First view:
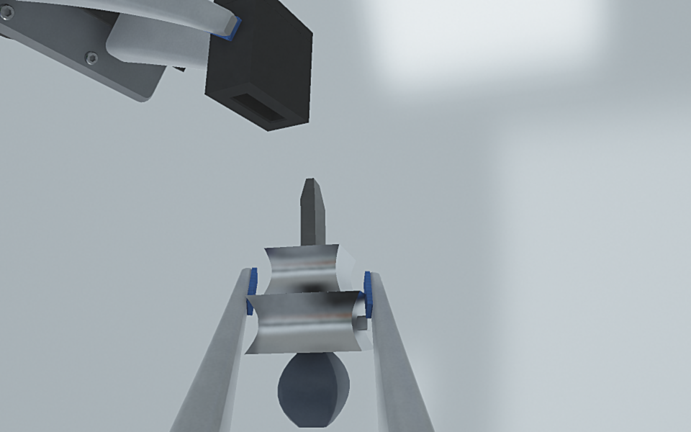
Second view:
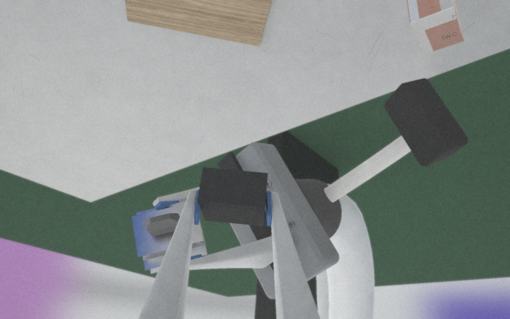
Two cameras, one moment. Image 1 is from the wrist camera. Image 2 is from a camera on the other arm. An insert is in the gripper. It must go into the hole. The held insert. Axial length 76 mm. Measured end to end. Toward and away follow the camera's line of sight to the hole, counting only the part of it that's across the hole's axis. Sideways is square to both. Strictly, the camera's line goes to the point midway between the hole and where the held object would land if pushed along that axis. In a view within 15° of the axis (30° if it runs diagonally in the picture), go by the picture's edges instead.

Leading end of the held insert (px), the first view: [312, 182]
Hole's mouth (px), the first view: [259, 109]
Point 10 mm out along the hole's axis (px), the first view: [257, 143]
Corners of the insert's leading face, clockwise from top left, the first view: [306, 178], [313, 177], [319, 185], [312, 186]
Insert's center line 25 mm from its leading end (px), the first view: [314, 256]
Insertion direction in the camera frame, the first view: [0.02, -0.97, 0.25]
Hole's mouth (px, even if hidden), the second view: [236, 208]
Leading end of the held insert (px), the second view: [159, 218]
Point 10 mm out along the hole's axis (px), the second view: [236, 213]
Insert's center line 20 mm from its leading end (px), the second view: [166, 226]
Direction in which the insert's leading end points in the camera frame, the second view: [0.06, -0.37, -0.93]
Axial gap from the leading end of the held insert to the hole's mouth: 9 mm
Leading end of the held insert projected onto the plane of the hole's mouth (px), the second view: [155, 212]
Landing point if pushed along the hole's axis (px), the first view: [314, 156]
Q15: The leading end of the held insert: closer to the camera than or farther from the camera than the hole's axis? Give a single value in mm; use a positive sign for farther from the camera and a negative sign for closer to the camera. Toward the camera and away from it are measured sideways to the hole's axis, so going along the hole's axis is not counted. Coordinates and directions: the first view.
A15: 34
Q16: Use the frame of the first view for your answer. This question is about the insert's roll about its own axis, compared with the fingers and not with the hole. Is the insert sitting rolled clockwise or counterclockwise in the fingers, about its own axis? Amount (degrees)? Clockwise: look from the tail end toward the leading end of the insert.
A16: 12.7° counterclockwise
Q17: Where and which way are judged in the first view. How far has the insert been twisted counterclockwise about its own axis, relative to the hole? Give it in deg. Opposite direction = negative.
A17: -20.3
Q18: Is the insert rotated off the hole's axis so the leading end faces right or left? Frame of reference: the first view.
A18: Left
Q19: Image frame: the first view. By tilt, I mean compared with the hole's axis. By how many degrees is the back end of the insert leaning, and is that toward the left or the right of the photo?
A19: 3.1°, toward the right.
